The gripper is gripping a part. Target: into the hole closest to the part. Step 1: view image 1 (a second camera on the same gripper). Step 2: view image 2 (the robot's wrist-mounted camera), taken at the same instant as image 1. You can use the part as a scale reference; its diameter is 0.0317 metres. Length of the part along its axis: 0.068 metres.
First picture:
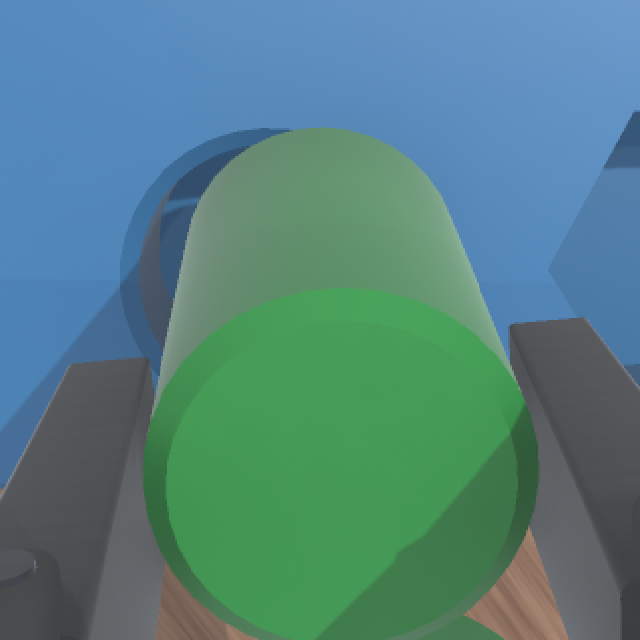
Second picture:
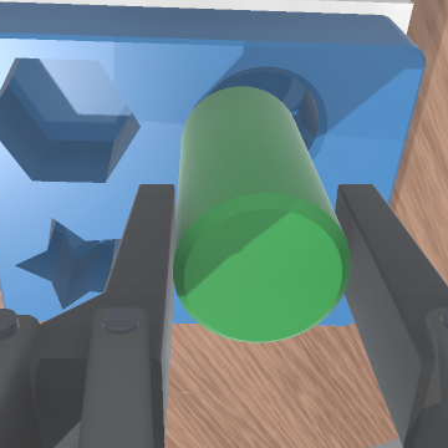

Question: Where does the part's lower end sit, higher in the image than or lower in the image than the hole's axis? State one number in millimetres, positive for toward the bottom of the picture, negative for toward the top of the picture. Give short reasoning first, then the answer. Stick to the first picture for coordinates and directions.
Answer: Tip at (322,259), hole at (272,282)
Gap along the axis ≈ 1.8 mm
Pushed straight in, it lands at (322,256)
Its miss has a component of 24.8 px toward the top of the picture
Scale that way ≈ 8.36 px/mm
Offset = 24.8 / 8.36 = 3.0 mm
=> -3.0

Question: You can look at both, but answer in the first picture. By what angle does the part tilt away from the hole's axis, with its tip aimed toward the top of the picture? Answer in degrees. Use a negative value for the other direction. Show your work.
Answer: Tip at (322,259)
50 mm back along its center line: (336,407)
If it were straight, that would be at (320,346)
The difference has a component of 62.5 px toward the bottom of the picture
At about 11.03 px/mm, that's 62.5 / 11.03 = 5.7 mm
Its tail end leans asin(5.7 / 50) = 7° that way, so its tip points toward the top of the picture
=> +7

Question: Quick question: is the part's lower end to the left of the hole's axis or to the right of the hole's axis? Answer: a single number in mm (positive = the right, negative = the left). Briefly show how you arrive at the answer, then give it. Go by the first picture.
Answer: Tip at (322,259), hole at (272,282)
Gap along the axis ≈ 1.8 mm
Pushed straight in, it lands at (322,256)
Its miss has a component of 50.9 px to the right
Scale that way ≈ 8.42 px/mm
Offset = 50.9 / 8.42 = 6.0 mm
=> +6.0

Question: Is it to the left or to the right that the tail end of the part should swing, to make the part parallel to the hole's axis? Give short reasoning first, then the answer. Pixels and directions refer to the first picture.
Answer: Tip at (322,259)
50 mm back along its center line: (336,407)
If it were straight, that would be at (320,346)
The difference has a component of 15.0 px to the right
At about 11.3 px/mm, that's 15.0 / 11.3 = 1.3 mm
Its tail end leans asin(1.3 / 50) = 1° that way, so its tip points to the left
=> Left

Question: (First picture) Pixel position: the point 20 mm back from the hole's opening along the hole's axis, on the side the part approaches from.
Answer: (265,313)

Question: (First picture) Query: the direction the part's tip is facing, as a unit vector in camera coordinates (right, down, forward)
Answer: [-0.09, -0.37, 0.92]

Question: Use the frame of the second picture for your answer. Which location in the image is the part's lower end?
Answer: (239,141)

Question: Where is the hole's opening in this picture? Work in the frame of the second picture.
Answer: (261,129)

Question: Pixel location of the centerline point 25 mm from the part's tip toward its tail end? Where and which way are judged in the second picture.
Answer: (245,178)

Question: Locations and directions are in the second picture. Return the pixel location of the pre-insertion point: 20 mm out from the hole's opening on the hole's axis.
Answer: (270,165)

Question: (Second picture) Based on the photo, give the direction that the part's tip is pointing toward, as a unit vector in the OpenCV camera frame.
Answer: [0.00, -0.47, 0.88]

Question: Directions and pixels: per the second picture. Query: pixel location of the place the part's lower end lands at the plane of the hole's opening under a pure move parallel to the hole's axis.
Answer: (238,138)

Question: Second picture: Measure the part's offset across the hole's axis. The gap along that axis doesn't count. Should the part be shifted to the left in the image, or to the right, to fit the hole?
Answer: It should be shifted to the right.
